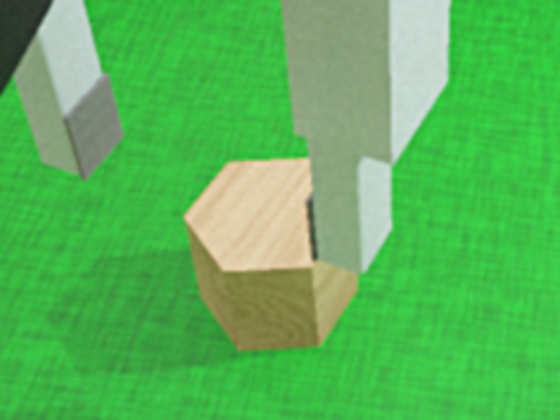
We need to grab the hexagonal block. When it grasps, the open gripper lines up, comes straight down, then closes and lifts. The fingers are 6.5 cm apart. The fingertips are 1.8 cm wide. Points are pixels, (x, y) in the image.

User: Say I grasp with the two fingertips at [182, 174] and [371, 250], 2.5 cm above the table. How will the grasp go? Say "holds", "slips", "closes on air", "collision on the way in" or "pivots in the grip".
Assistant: holds
